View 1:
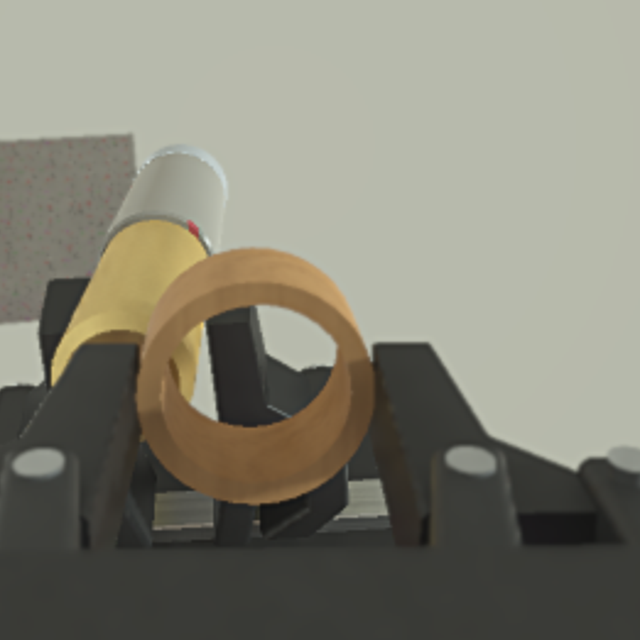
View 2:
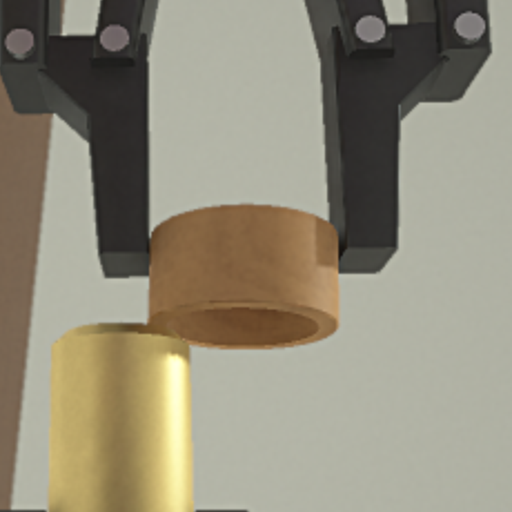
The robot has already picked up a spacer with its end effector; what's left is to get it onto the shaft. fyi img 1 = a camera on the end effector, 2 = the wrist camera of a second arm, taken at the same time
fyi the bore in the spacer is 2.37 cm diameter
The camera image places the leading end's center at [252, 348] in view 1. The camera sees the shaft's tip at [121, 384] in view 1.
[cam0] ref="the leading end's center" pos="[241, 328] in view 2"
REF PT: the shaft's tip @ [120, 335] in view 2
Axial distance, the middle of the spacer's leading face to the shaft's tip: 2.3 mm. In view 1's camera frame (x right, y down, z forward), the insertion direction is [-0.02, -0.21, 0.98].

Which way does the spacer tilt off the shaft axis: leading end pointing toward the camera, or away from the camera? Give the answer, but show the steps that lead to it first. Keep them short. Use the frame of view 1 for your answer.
If it were straight, the spacer would be seen about 24° from end-on
It's seen about 23° from end-on
Its tail end leans 24 - 23 = 1° toward the camera, so its leading end points away from the camera
Answer: Away
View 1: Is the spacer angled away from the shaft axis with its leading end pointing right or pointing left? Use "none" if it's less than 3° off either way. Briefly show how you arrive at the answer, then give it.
Leading end at [252, 348]
10 mm back along its center line: [255, 379]
If it were straight, that would be at [251, 381]
The difference has a component of 3.0 px right
At about 7.74 px/mm, that's 3.0 / 7.74 = 0.4 mm
Its tail end leans asin(0.4 / 10) = 2° that way, so its leading end points left
Answer: none
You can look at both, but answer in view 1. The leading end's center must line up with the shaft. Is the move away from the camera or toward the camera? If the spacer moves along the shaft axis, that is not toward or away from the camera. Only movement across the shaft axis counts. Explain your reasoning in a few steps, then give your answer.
View 1: leading end at [252, 348], shaft at [121, 384]
View 2: leading end at [241, 328], shaft at [120, 335]
Let g be the gap along the axis, d the offset away from view 1's camera, and s the offset to the right in view 1
s ≈ 17.3 mm
In view 1 it looks -9.3 mm out along the axis: 0.46 g + 0.88 d - 0.12 s = -9.3
In view 2 it looks 1.1 mm out along the axis: 0.97 g + 0.22 d + 0.05 s = 1.1
Solving: g = 2.4 mm, d = -9.5 mm
Answer: Away
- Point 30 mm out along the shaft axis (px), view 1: [84, 505]
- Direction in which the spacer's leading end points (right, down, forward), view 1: [-0.06, -0.18, 0.98]
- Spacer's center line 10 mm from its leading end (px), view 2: [242, 267]
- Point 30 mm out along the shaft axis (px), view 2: [120, 150]
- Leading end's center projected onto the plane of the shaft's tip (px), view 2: [242, 343]
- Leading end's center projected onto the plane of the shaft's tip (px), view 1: [252, 342]
